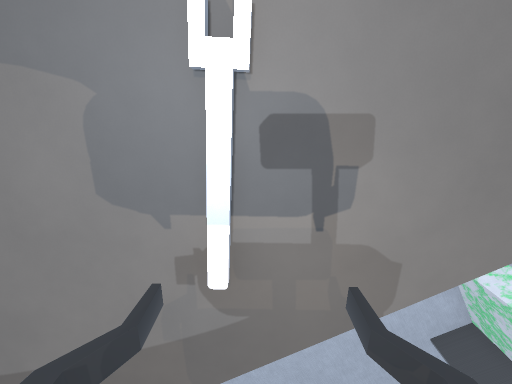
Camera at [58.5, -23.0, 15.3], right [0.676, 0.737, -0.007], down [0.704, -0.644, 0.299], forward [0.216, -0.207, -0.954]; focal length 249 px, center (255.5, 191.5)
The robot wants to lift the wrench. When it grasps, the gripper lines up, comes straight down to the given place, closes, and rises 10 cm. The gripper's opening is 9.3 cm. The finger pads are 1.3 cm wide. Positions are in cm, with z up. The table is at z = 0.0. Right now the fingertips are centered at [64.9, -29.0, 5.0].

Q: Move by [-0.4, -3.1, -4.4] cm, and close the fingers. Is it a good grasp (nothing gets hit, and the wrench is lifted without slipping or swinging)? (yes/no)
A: yes

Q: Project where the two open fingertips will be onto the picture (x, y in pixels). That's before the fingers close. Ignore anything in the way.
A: [152, 271] and [286, 274]

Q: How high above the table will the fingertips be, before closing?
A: 0.6 cm
